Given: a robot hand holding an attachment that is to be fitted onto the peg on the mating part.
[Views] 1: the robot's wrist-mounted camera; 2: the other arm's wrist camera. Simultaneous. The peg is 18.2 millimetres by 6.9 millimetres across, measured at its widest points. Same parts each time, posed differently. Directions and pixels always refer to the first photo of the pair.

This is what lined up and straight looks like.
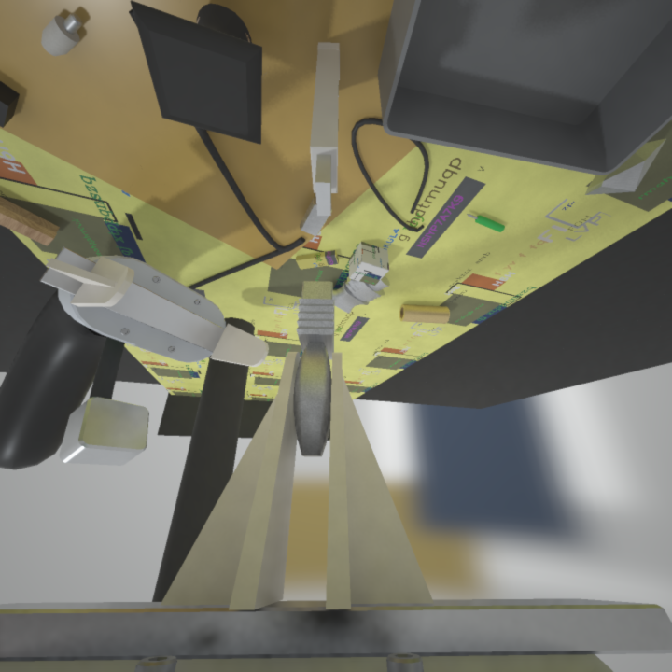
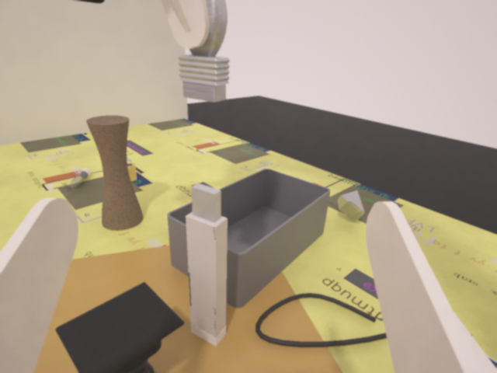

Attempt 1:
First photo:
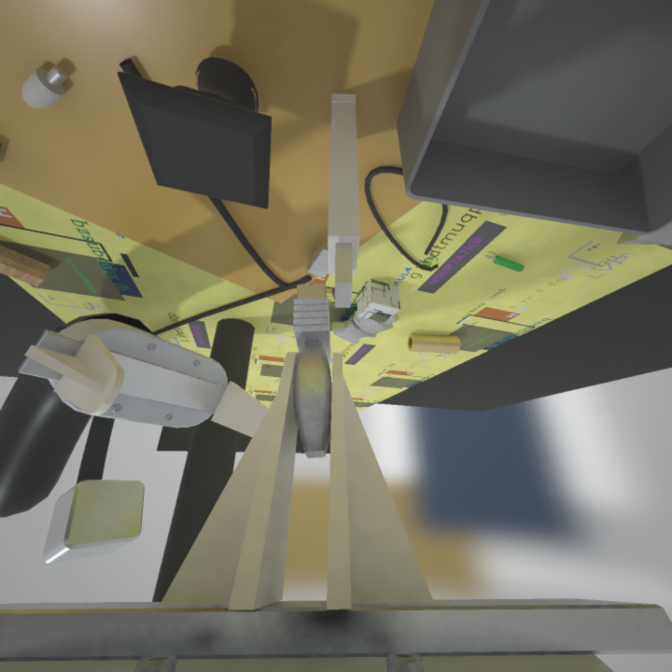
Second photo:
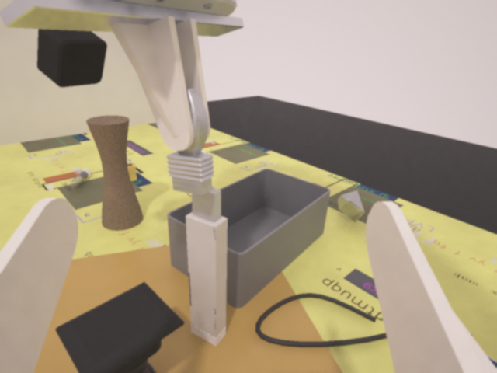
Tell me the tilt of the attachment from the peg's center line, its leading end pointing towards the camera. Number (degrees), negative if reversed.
-7
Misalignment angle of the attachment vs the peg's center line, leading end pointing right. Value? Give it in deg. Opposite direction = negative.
-3

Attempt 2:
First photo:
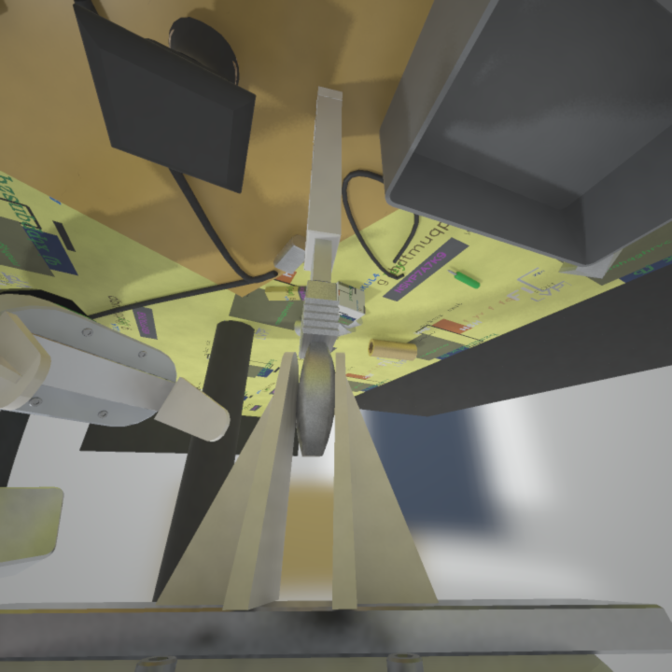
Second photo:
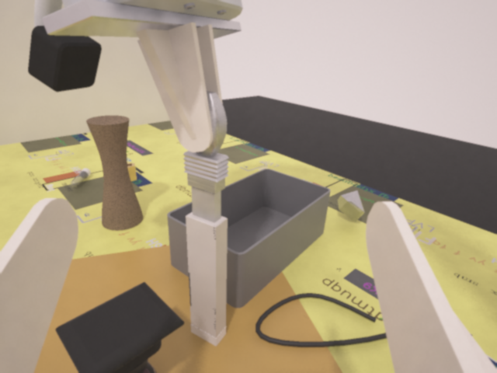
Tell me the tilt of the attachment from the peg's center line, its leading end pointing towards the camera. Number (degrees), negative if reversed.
0
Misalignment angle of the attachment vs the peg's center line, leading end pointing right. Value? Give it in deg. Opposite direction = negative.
0

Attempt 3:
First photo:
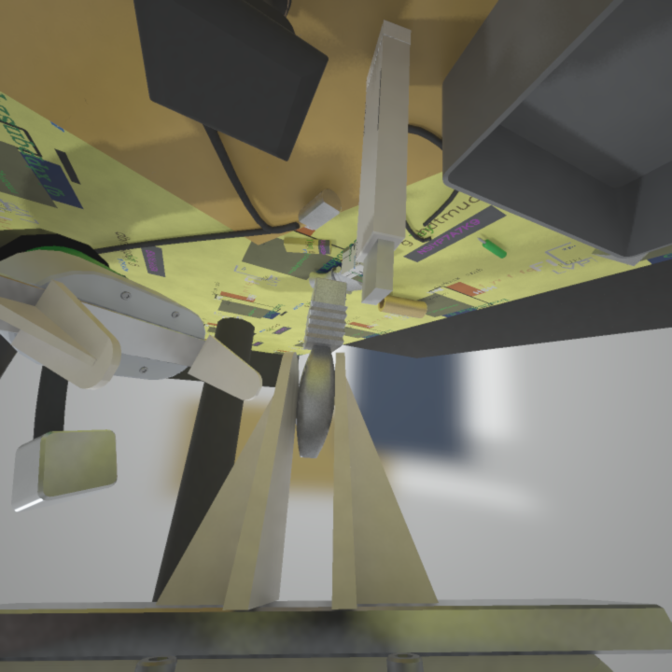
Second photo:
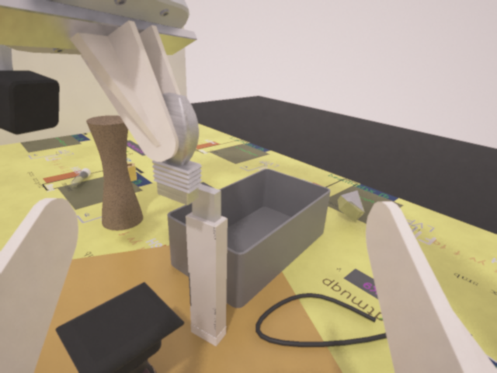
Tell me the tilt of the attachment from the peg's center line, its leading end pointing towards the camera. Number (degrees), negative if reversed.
3
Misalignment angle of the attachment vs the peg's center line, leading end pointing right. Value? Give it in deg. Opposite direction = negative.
2

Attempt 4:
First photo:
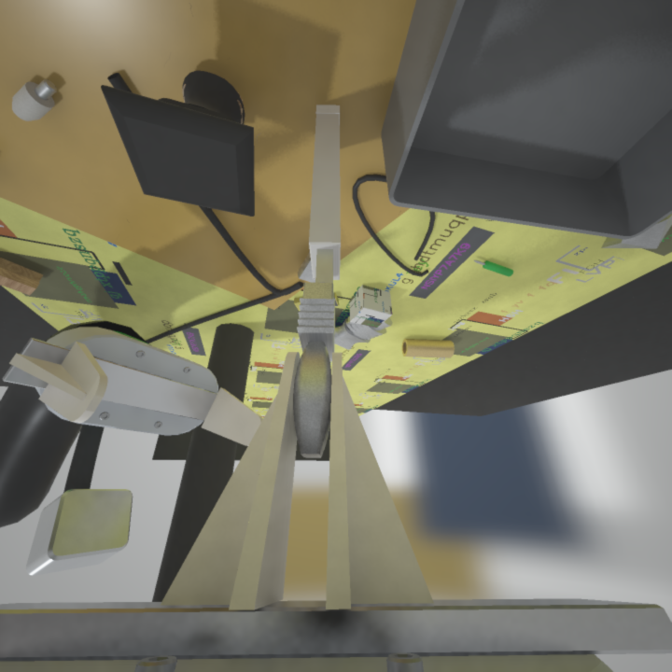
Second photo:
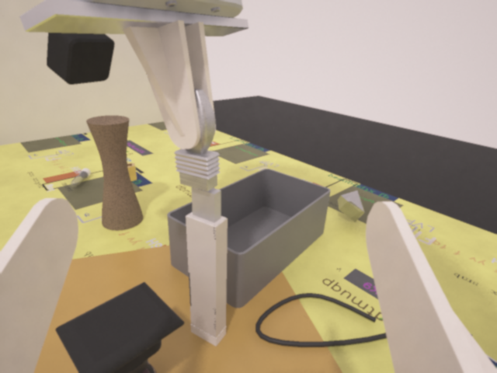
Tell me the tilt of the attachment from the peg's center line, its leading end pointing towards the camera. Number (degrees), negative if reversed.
-2
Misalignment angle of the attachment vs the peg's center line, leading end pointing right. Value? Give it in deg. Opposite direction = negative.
1

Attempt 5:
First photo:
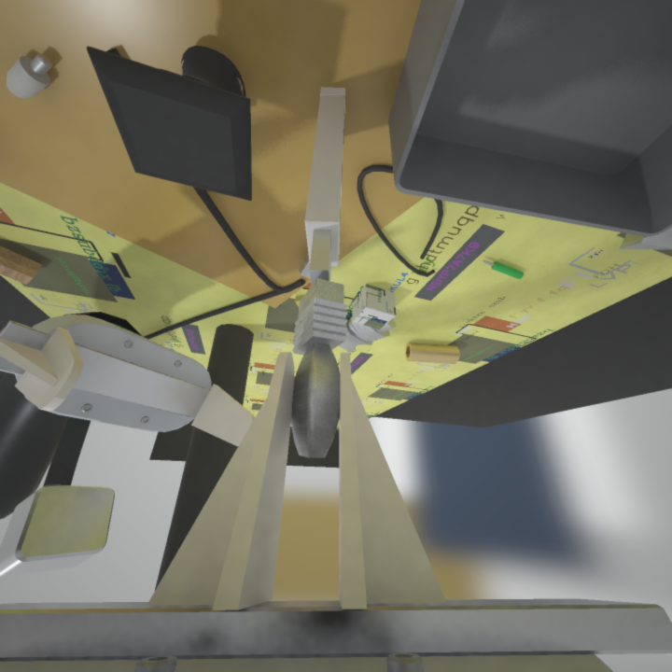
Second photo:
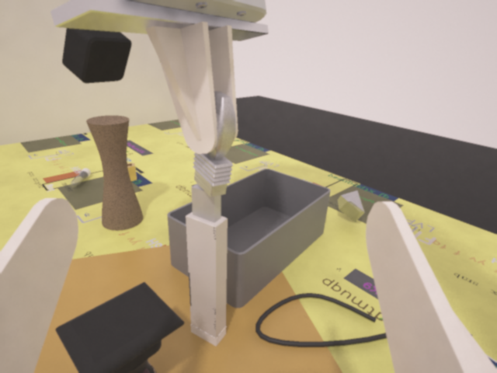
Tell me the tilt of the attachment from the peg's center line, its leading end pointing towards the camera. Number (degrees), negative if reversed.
8
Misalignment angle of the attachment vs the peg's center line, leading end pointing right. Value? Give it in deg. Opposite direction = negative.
-1
